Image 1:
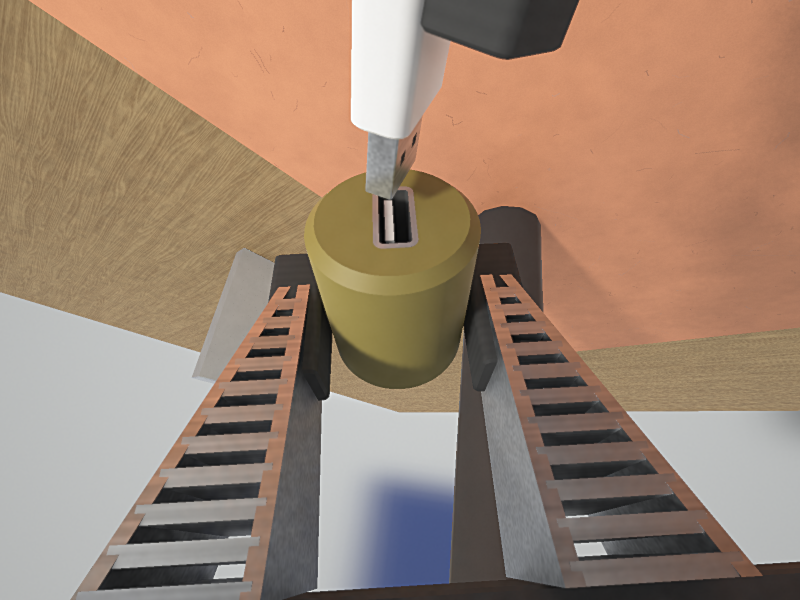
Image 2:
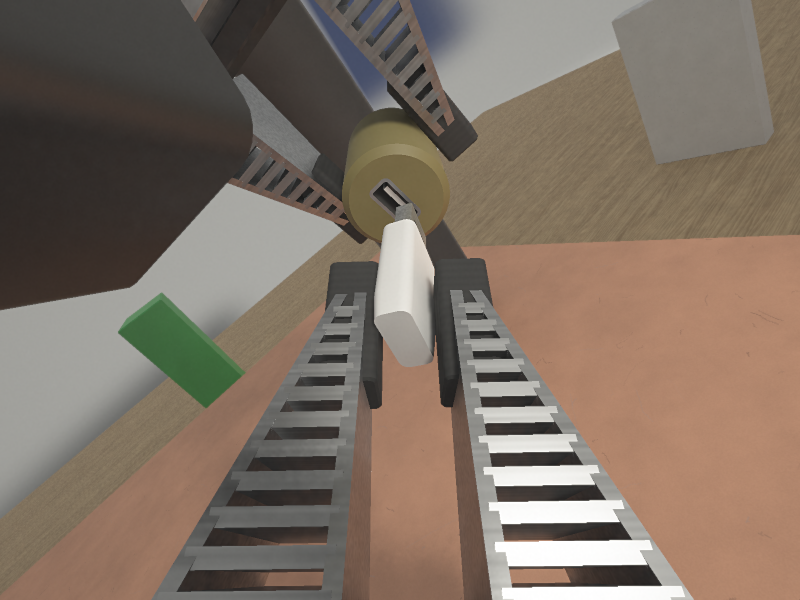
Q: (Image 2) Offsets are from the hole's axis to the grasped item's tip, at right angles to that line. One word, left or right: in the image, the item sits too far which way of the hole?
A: right
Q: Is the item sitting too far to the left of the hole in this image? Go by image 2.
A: No
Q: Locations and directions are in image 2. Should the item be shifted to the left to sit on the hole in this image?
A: Yes
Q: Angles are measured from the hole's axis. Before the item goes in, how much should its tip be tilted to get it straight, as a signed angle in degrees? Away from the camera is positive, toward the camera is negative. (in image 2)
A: +4°
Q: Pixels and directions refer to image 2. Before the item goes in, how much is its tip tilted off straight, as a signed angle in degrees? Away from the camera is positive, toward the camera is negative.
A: -4°
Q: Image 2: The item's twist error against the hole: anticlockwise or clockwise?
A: The twist error is clockwise.
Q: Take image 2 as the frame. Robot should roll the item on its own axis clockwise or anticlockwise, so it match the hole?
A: anticlockwise
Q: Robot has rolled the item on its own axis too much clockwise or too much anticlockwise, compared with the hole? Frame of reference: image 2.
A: clockwise
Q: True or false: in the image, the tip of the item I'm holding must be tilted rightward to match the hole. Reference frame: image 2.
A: False
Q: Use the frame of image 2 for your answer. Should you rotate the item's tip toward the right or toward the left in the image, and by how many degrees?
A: Toward the left, 6°
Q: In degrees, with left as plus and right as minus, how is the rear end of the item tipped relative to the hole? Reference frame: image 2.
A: +6°
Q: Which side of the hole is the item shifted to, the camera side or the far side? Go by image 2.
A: The far side, 4.6 mm.
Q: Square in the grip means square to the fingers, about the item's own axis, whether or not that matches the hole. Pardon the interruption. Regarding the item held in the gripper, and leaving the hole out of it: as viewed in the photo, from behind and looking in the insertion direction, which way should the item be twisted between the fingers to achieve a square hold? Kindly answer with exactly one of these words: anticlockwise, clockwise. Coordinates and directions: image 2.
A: clockwise
